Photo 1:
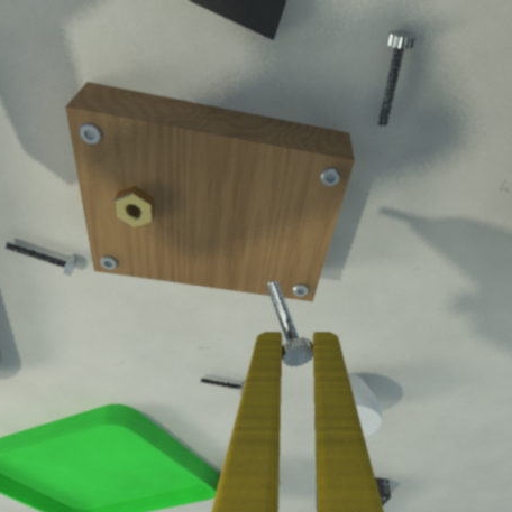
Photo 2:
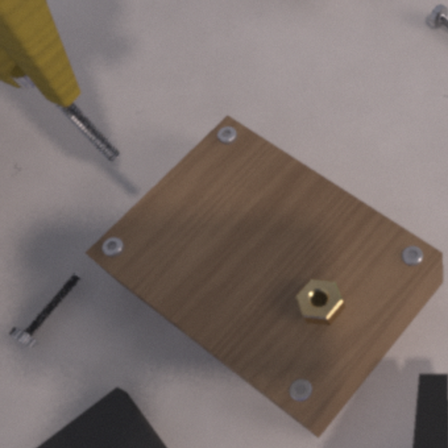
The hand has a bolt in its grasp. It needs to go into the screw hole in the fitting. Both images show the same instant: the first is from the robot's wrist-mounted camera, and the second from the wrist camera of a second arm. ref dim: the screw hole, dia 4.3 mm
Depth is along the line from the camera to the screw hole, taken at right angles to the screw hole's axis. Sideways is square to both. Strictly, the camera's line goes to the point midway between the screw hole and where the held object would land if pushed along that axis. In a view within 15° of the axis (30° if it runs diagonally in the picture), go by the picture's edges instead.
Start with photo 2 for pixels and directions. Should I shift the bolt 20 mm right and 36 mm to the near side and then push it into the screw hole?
No. Tilt the bolt's tail end 6° right and 15° to the near side, pivoting on its tip. Then make that move, and slide it straight in.
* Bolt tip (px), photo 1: x=272, y=285
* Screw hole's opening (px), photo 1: x=132, y=211
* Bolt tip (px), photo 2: x=114, y=156
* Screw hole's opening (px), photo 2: x=318, y=298
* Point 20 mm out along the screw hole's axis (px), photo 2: x=300, y=259
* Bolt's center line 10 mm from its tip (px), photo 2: x=79, y=119
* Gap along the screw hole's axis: 32 mm
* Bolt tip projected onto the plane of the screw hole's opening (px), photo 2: x=176, y=234
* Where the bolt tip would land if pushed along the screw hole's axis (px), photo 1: x=276, y=212
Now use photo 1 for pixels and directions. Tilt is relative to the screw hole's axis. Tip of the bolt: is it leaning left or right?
Left.
